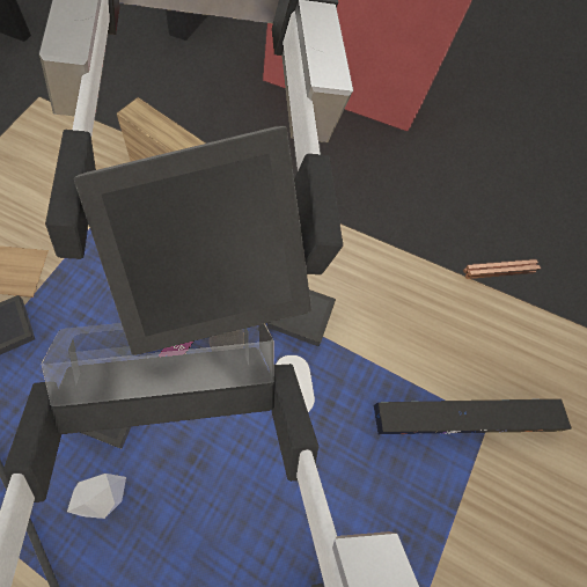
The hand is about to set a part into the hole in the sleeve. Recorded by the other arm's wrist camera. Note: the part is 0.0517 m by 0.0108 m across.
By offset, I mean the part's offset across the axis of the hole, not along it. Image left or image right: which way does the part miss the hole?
Image right
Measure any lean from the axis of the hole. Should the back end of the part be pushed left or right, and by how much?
Right, 8.9°
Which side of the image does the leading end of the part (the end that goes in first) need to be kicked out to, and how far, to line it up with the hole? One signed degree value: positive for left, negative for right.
8.9°
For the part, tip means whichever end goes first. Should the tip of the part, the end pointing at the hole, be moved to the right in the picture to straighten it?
No
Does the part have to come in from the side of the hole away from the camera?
No
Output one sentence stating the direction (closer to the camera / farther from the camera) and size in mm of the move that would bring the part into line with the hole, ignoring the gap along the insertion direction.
Move it 7.2 mm farther from the camera.
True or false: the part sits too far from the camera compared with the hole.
False
